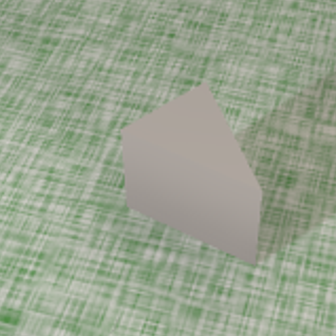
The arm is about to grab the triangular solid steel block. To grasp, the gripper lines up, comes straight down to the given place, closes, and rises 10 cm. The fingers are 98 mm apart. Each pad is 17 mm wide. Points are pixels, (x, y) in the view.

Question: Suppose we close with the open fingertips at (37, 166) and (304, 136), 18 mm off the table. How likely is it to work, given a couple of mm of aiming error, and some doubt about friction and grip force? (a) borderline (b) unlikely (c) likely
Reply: a
